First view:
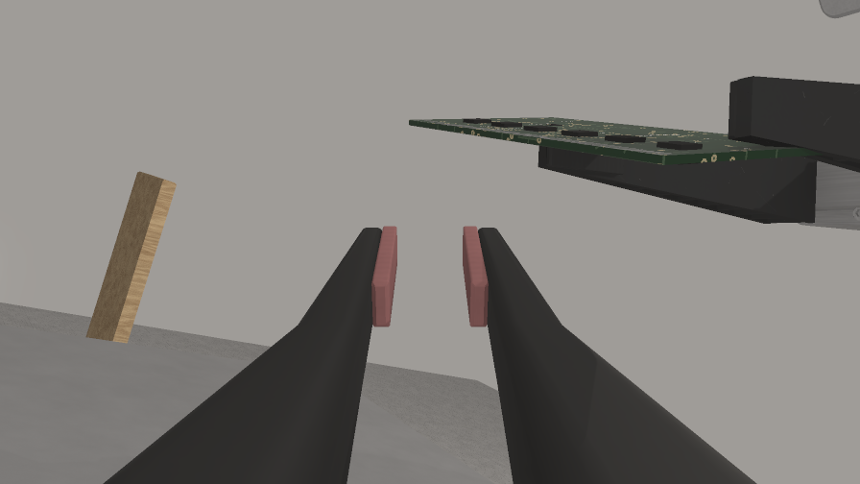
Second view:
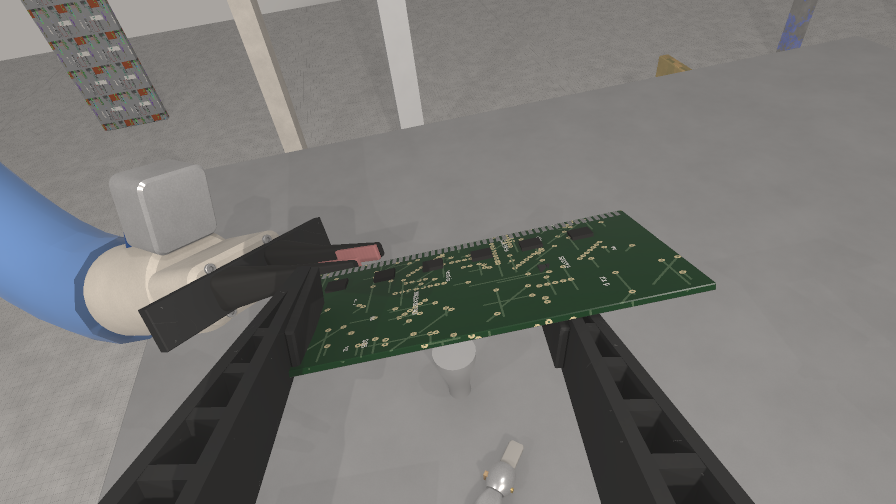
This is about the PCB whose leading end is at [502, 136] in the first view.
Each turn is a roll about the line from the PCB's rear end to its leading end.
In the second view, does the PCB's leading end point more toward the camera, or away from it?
away
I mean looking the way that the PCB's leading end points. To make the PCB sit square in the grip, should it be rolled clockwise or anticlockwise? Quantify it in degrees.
clockwise, 12.2°
